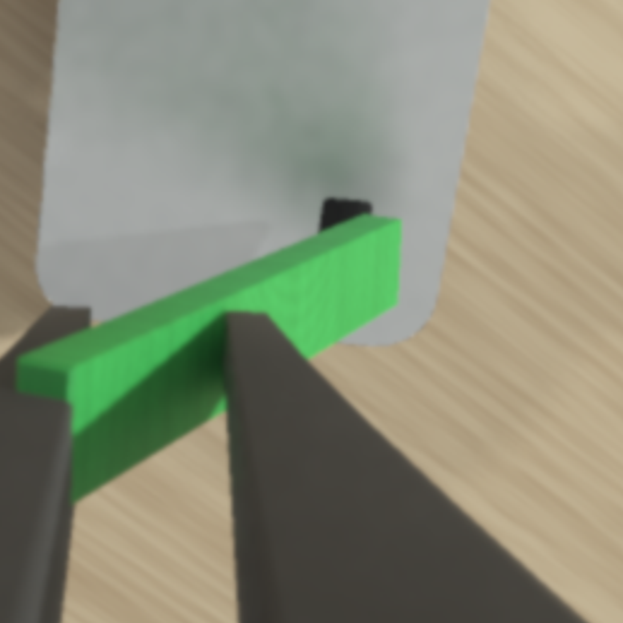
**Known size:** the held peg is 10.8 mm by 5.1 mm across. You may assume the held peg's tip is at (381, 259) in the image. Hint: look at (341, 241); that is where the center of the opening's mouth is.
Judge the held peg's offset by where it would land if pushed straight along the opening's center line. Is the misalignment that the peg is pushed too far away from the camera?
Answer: No

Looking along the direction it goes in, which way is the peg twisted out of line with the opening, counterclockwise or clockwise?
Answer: It's twisted 7° counterclockwise out of line.

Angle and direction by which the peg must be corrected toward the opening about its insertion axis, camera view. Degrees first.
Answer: 7° clockwise

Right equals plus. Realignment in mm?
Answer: -4.3 mm

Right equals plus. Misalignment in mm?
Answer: 4.3 mm

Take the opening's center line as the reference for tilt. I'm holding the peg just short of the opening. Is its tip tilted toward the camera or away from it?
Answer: Away from the camera.
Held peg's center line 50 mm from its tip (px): (227, 337)
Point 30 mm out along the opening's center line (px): (373, 365)
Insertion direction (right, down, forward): [0.01, -0.29, 0.96]
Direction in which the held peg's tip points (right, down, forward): [0.44, 0.02, 0.90]
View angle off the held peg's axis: 20°
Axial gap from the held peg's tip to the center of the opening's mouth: 9.1 mm
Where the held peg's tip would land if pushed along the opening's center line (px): (371, 225)
